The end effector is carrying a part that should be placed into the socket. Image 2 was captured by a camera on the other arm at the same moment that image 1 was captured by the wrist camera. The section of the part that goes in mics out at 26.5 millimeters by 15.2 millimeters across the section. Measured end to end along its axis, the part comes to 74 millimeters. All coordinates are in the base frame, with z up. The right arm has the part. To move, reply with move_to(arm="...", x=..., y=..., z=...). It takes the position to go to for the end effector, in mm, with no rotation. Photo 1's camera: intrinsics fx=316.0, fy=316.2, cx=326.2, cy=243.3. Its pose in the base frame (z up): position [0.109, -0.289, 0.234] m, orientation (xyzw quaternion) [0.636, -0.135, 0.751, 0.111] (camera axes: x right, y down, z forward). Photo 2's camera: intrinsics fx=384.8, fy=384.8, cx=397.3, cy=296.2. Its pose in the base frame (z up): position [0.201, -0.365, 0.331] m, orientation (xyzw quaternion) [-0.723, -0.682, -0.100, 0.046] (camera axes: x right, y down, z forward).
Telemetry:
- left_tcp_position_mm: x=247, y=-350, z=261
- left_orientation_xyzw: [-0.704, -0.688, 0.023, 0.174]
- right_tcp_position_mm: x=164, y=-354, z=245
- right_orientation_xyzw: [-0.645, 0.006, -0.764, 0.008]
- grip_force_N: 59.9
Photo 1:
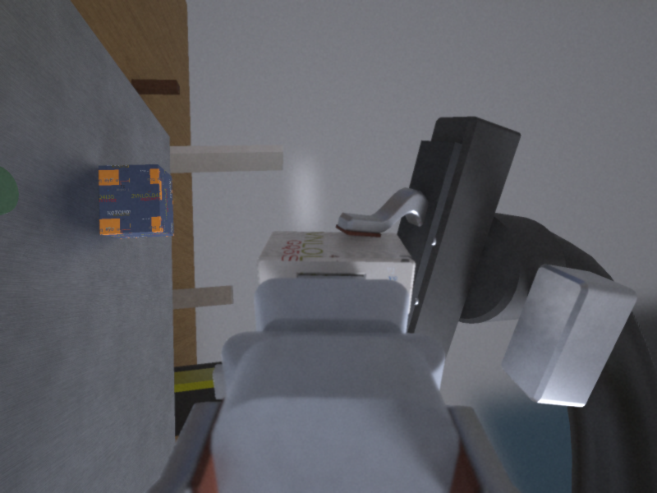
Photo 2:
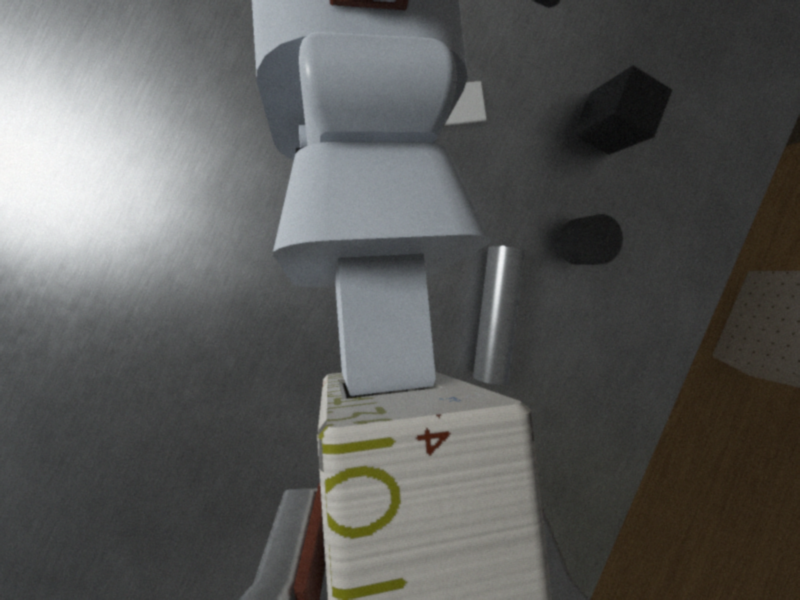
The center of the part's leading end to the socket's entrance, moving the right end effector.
move_to(arm="right", x=164, y=-354, z=245)
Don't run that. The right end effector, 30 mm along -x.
move_to(arm="right", x=134, y=-354, z=245)
